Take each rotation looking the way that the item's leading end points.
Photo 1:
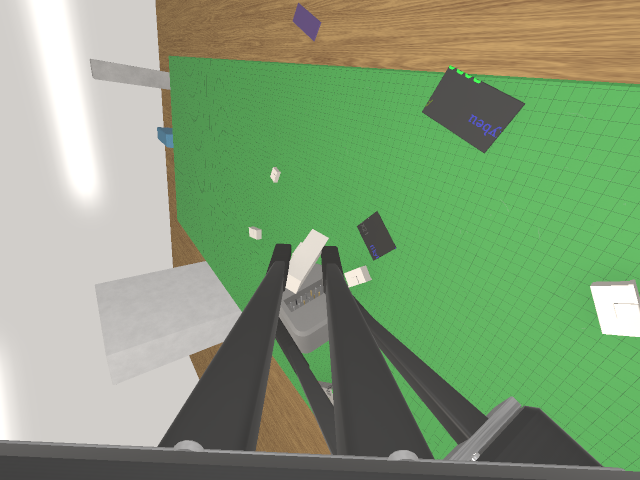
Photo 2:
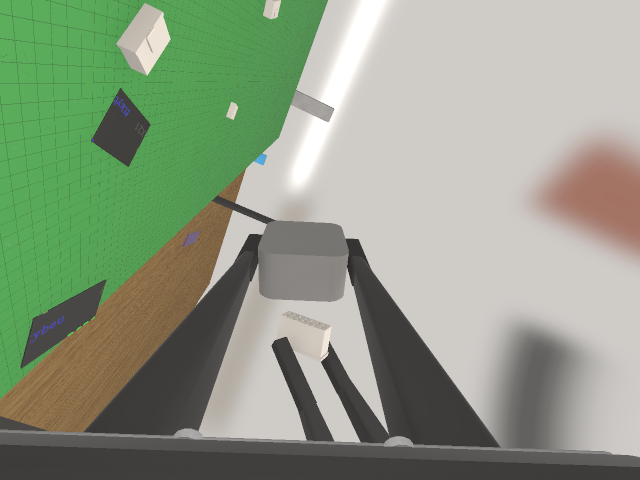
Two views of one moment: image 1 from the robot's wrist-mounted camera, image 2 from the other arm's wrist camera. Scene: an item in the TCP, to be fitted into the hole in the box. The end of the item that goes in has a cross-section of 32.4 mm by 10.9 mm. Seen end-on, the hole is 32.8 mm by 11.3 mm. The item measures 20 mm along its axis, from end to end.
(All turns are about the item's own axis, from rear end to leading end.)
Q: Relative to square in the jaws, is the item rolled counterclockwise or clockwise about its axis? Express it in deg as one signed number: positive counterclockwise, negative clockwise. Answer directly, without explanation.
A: -27

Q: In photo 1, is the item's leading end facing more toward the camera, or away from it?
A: away

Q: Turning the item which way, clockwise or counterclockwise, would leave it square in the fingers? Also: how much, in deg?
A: counterclockwise, 27 degrees
